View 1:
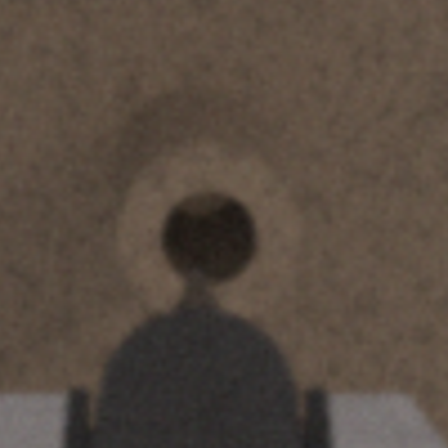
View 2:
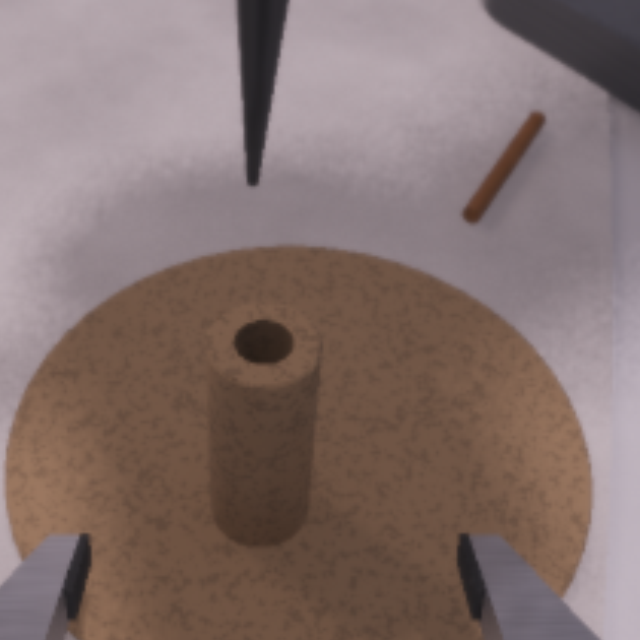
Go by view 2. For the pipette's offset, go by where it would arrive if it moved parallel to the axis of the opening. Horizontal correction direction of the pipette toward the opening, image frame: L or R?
R
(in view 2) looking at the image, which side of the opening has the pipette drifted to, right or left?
left
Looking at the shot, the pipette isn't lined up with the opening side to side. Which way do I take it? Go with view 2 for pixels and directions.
Right
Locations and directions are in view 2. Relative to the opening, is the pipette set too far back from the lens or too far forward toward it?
Too far forward toward the lens, 2.5 mm.
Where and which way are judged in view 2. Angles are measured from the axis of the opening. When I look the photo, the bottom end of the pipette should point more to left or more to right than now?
right
